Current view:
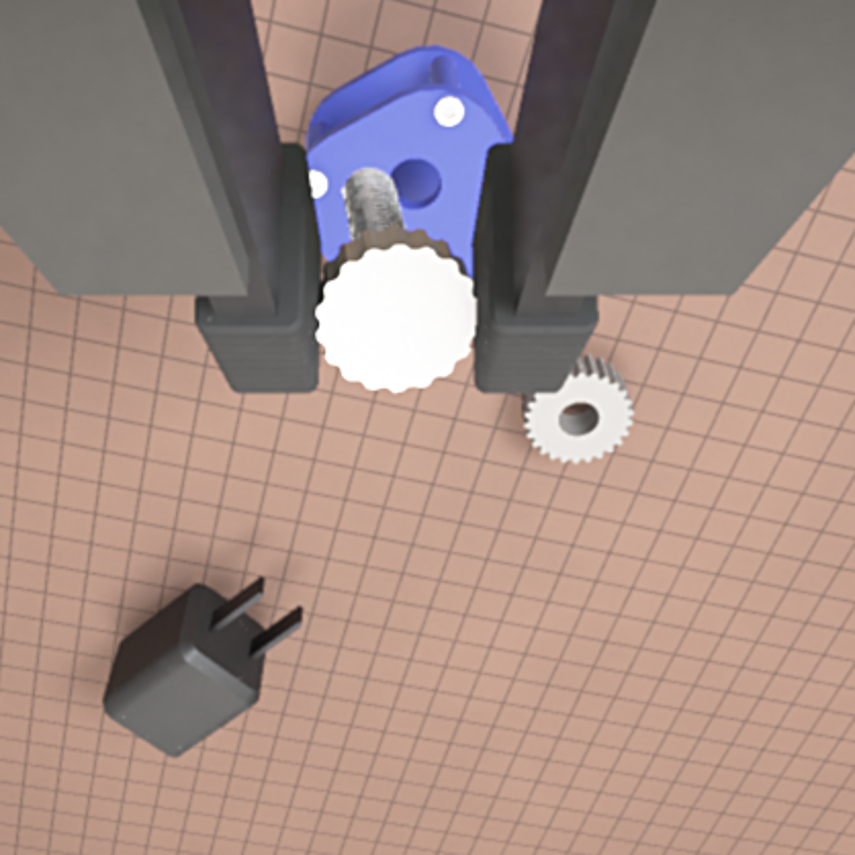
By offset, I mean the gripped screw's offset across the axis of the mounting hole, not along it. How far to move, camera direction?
8.6 mm away from the camera.
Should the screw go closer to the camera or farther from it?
Farther
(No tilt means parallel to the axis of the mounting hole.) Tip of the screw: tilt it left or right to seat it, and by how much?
Right by 6°
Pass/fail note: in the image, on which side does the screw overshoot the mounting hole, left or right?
Left
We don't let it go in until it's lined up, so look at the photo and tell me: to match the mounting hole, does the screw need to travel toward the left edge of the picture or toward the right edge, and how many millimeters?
Toward the right edge, 7.4 mm
